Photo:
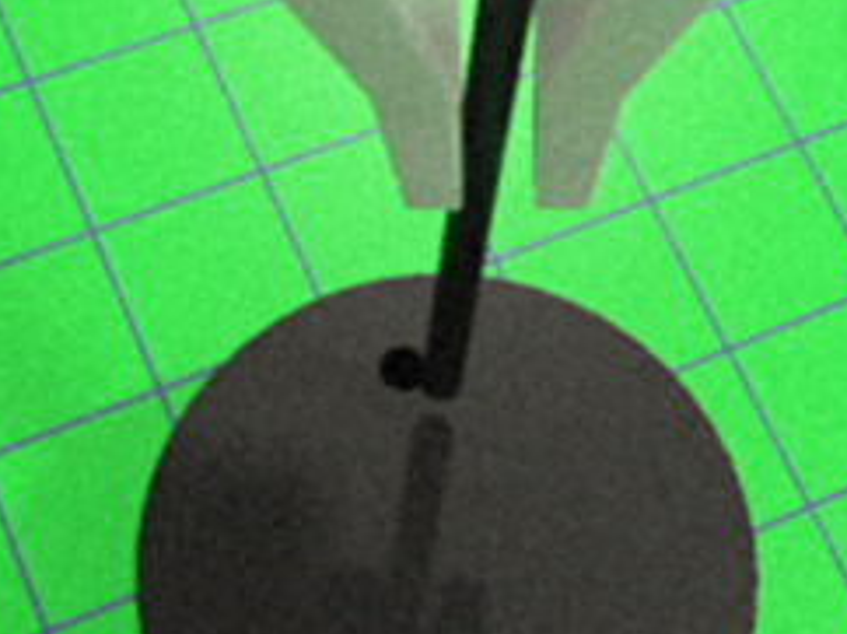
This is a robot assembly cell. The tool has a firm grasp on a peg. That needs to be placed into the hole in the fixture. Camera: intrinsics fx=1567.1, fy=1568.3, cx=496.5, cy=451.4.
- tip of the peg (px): (440, 385)
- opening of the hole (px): (403, 368)
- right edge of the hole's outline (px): (427, 373)
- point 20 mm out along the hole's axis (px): (412, 305)
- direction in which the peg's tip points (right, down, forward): [-0.12, 0.48, 0.87]
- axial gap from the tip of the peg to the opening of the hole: 5.4 mm
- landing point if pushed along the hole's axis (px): (437, 400)
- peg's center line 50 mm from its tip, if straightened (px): (483, 194)
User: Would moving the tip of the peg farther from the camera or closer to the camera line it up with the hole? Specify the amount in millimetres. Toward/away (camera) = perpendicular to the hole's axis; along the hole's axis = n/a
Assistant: farther, 3.1 mm
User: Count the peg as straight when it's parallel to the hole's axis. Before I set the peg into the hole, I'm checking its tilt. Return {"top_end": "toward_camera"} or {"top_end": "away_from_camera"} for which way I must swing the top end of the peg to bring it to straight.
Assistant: {"top_end": "toward_camera"}
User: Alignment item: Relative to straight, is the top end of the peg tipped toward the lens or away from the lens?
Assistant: The top end is tipped 12° away from the lens.
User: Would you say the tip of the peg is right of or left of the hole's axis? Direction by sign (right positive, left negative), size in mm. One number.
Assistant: +4.7
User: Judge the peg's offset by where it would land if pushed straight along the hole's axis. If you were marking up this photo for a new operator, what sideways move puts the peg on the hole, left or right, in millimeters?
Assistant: Left, 4.7 mm
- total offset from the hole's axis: 5.7 mm
